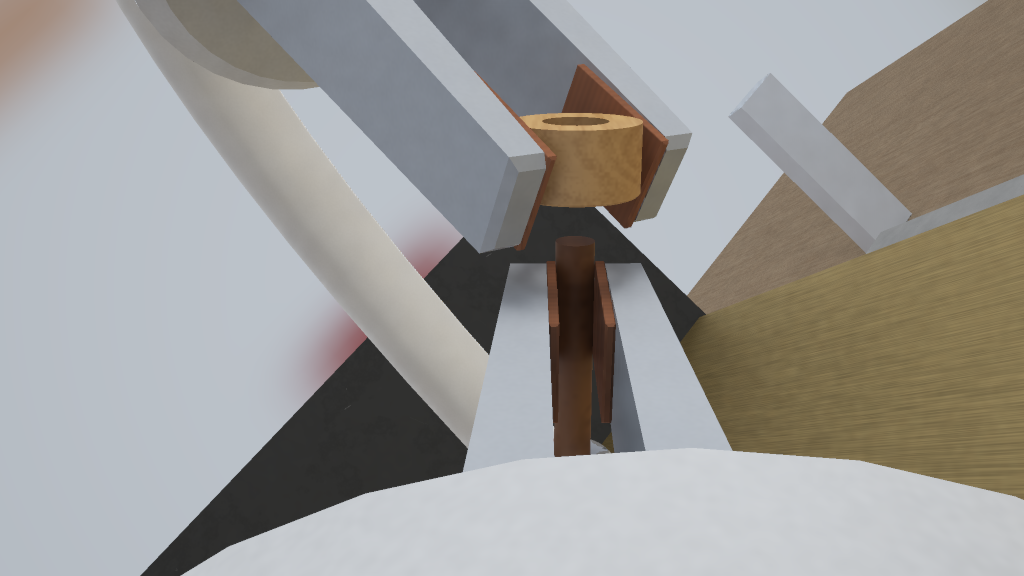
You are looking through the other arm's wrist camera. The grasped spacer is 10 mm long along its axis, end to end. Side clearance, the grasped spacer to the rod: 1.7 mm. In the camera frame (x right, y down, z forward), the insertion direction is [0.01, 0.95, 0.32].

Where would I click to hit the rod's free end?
(575, 240)
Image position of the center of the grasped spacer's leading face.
(574, 193)
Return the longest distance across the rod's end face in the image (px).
39
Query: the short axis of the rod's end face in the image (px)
10
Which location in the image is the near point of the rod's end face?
(575, 246)
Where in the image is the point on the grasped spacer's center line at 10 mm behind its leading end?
(575, 122)
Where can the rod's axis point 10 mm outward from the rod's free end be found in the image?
(576, 176)
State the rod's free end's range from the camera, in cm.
13.4 cm
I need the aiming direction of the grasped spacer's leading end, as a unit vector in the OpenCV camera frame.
[0.01, 0.95, 0.31]
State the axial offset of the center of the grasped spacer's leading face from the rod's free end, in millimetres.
8.9
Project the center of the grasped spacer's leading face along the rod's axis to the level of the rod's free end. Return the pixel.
(573, 253)
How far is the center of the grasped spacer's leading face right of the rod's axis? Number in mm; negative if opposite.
-0.2
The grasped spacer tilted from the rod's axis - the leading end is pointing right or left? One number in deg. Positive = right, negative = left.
0
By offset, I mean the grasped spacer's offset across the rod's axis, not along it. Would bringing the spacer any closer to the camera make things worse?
Yes
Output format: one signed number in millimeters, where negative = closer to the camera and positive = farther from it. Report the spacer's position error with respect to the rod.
-6.8
